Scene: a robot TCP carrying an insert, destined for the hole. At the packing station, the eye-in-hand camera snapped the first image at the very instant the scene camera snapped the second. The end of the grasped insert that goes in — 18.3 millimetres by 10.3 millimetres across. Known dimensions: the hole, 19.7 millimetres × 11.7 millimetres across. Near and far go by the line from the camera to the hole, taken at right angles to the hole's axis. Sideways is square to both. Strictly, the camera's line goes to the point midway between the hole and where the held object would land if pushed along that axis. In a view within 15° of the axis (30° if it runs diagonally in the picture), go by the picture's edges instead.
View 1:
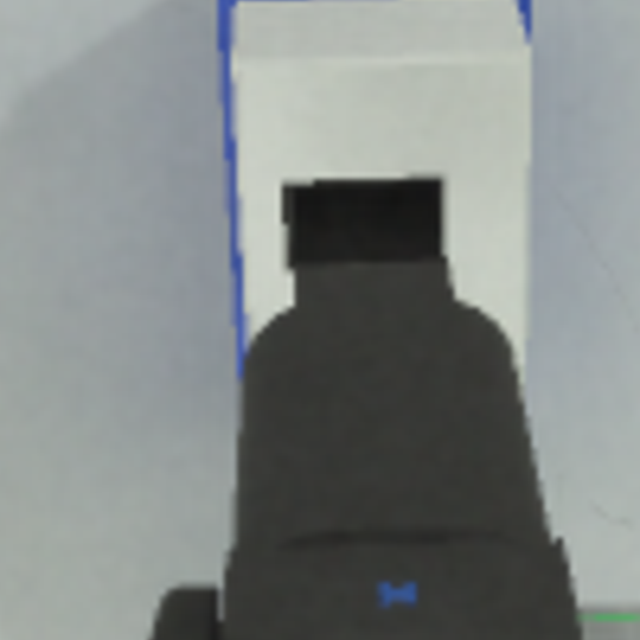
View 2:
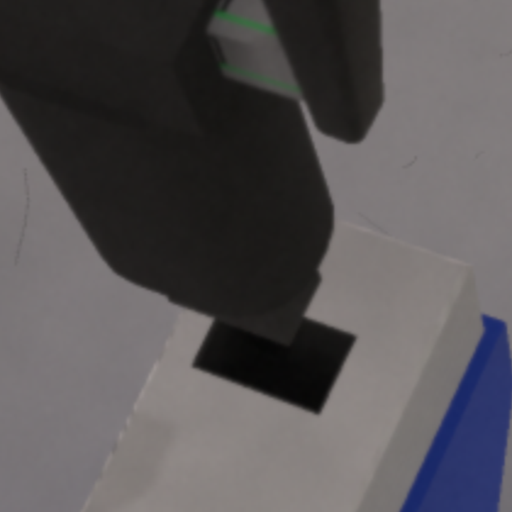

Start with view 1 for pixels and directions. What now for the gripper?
It's lined up and straight, so slide it straight in.
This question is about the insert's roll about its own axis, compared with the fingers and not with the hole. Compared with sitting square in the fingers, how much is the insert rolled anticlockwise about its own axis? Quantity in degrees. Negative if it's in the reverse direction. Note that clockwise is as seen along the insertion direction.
2.0
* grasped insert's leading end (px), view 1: x=373, y=299
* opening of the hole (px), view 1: x=364, y=225
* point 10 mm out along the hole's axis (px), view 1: x=367, y=260
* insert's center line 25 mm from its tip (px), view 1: x=380, y=407
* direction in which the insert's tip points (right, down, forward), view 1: [0.00, -0.44, 0.90]
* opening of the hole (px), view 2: x=273, y=351
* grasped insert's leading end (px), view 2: x=246, y=293
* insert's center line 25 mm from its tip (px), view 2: x=203, y=202
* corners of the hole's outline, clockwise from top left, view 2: x=231, y=294, x=351, y=338, x=317, y=409, x=197, y=363
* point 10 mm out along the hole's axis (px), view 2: x=260, y=322
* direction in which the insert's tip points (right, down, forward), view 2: [0.18, 0.24, 0.95]
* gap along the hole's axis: 19.9 mm
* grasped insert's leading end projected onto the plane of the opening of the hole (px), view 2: x=274, y=353
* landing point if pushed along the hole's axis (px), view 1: x=367, y=226
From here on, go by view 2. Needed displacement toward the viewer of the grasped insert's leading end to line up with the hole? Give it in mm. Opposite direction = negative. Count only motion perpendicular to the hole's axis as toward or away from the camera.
-0.4
